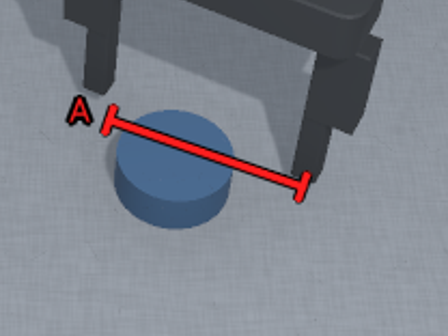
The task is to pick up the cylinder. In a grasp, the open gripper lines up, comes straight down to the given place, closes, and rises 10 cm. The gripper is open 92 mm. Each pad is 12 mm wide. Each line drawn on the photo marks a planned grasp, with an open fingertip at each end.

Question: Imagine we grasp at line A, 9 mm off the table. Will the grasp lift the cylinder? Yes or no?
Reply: No
